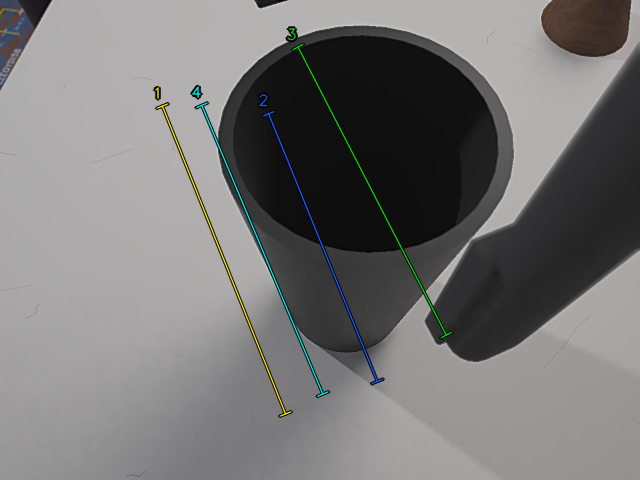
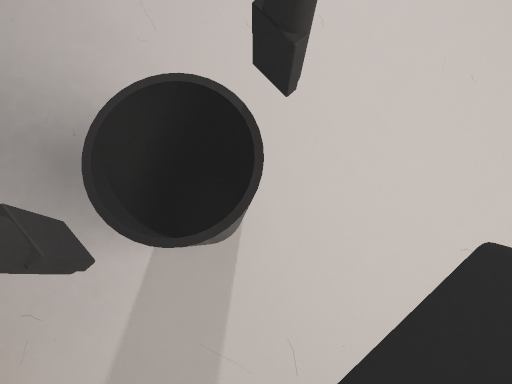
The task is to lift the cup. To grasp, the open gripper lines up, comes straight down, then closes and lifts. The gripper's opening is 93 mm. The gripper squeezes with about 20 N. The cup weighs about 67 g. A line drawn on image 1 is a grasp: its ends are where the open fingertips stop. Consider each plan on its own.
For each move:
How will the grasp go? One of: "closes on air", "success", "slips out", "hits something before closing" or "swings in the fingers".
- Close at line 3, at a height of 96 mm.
success
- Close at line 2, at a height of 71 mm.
success
